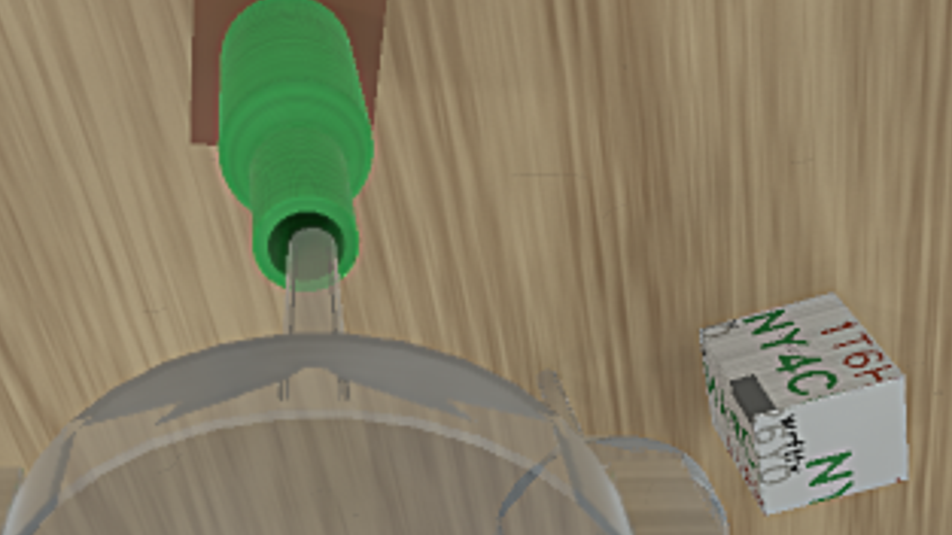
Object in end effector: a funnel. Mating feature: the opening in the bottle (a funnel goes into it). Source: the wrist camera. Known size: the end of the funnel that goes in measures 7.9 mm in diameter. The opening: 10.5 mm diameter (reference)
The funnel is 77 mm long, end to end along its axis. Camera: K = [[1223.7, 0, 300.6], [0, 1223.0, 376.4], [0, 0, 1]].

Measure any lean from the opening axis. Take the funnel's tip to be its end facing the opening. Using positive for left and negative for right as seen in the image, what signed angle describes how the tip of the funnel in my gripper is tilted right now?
-3°
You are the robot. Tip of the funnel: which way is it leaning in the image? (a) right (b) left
a
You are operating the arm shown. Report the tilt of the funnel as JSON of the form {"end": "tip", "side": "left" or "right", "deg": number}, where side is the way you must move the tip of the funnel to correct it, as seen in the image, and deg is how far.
{"end": "tip", "side": "left", "deg": 3}
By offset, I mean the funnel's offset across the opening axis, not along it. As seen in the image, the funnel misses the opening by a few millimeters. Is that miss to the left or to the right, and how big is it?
To the right, 0.8 mm
